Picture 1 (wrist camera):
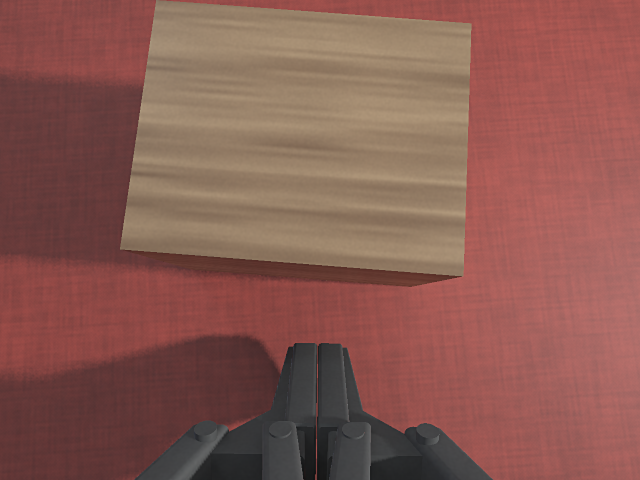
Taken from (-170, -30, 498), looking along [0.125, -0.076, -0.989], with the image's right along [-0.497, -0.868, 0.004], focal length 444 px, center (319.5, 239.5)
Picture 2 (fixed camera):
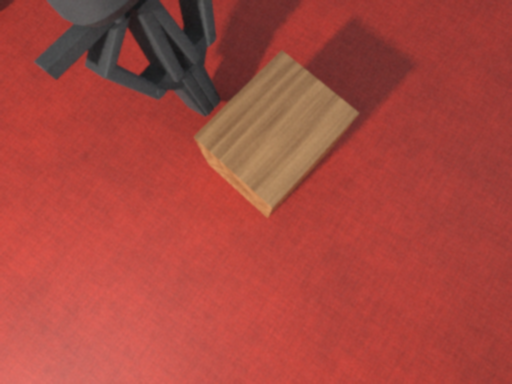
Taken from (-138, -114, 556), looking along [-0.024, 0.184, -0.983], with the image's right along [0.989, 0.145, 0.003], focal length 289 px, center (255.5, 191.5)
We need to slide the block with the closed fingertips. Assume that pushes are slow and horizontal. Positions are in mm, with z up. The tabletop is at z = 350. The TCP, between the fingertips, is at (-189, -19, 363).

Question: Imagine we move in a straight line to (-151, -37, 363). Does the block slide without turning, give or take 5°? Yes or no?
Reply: Yes
